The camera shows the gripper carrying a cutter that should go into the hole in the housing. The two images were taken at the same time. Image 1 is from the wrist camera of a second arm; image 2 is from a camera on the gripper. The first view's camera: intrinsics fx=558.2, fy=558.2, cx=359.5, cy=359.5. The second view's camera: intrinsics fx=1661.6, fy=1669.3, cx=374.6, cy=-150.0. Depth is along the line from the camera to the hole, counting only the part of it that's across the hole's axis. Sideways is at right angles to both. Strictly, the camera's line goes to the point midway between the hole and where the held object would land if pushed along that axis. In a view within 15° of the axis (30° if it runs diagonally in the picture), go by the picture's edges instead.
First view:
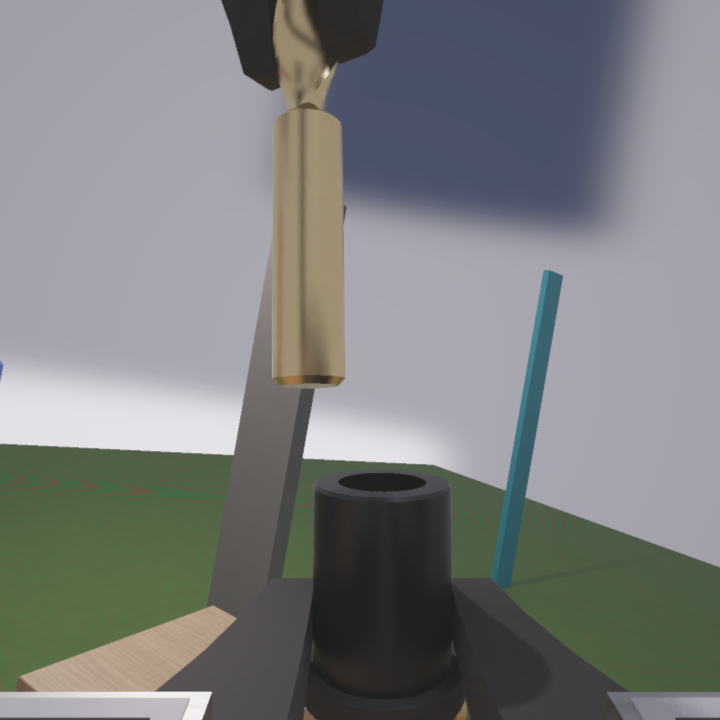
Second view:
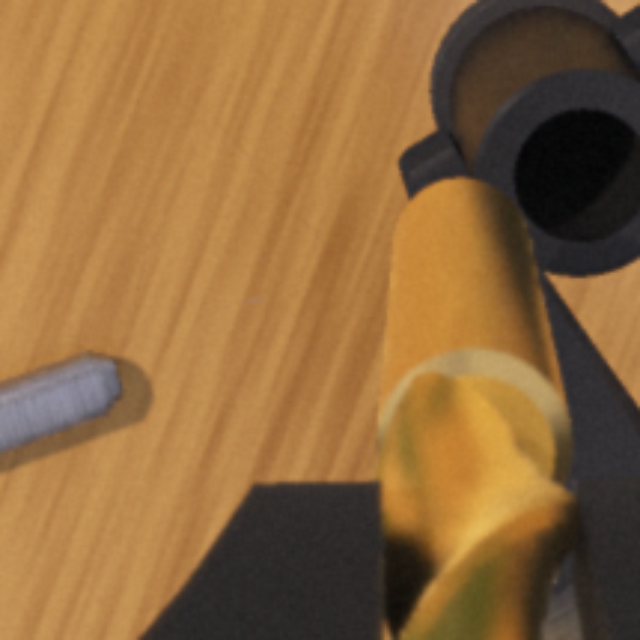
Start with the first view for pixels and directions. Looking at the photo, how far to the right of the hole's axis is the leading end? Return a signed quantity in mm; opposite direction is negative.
-8.9

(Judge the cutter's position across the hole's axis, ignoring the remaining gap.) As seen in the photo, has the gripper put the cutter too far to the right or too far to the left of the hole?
It has put it too far to the left.

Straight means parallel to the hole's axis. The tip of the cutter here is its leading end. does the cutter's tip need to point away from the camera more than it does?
yes

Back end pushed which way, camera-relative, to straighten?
Toward the camera.

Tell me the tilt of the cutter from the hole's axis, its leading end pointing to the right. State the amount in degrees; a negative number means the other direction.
1

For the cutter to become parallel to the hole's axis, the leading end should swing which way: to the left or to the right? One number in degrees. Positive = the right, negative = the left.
-1

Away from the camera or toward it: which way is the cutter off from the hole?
away

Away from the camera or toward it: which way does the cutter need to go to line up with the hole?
toward
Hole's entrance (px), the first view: (382, 481)
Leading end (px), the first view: (309, 386)
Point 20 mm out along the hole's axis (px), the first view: (382, 311)
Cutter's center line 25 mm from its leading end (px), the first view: (308, 196)
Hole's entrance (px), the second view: (582, 175)
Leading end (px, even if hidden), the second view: (461, 242)
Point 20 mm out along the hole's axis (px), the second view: (636, 281)
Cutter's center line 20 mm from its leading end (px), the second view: (467, 342)
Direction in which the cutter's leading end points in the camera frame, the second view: [0.03, -0.04, 1.00]
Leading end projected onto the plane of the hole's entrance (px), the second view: (447, 188)
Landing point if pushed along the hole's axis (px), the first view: (309, 473)
